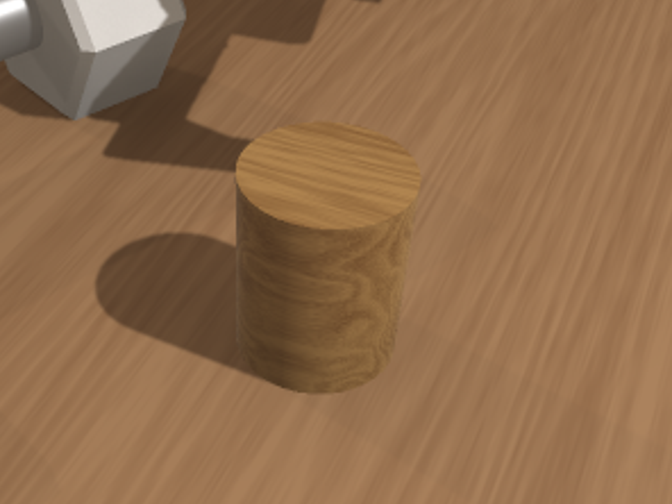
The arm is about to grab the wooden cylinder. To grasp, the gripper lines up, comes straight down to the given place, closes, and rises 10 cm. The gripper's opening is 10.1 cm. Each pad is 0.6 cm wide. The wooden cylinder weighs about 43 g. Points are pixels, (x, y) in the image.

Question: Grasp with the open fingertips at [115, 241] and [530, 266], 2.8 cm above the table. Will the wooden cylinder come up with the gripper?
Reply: Yes.
